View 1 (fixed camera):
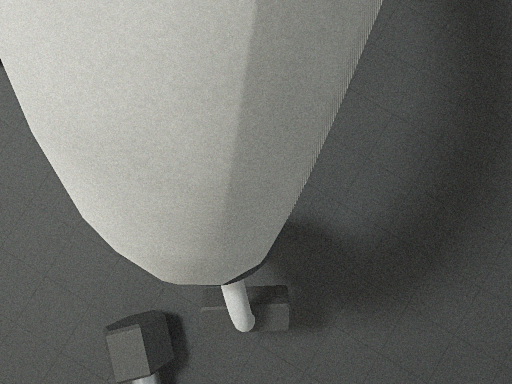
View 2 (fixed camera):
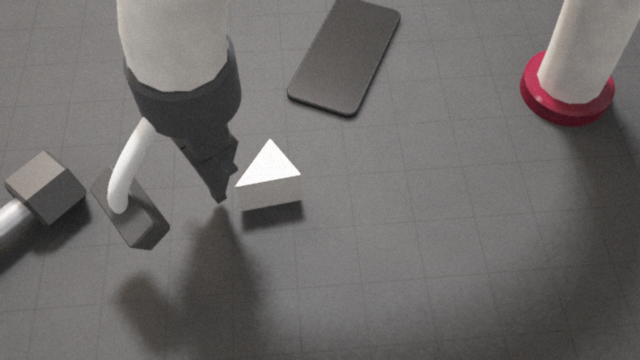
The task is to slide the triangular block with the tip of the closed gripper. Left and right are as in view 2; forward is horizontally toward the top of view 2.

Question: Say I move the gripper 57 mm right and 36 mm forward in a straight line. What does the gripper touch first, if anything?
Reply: The triangular block
